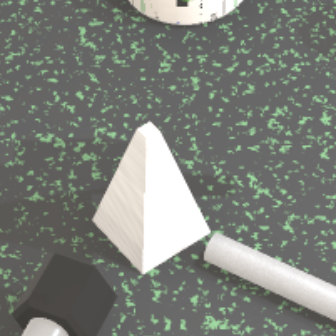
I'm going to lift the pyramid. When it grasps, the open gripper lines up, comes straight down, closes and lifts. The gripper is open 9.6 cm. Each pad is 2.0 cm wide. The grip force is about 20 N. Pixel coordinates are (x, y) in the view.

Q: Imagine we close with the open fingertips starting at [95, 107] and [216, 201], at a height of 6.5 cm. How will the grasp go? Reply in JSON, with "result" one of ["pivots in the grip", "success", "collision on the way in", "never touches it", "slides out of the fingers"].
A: {"result": "success"}
